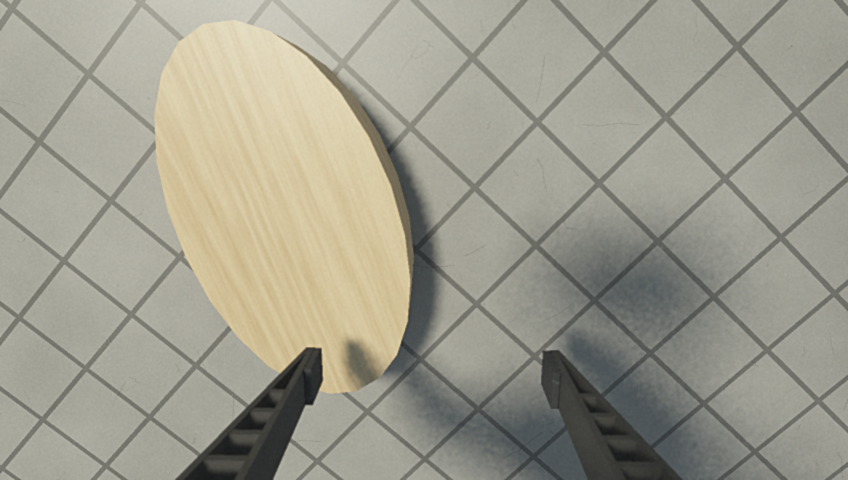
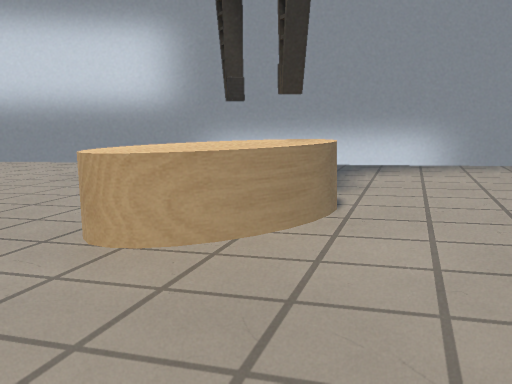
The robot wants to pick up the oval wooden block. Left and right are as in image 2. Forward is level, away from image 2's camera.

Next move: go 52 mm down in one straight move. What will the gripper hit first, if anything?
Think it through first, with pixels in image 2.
Path of the gripper's tip: [259, 98] to [261, 195]
Height above the table: 52 mm to 0 mm
After 22 mm, a finger hits the oval wooden block at [280, 142].
Answer: The oval wooden block
